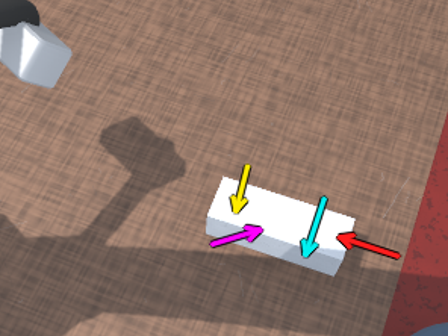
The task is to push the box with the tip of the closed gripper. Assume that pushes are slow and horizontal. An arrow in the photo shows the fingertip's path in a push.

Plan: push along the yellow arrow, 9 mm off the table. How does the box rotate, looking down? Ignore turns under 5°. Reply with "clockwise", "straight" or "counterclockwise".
counterclockwise
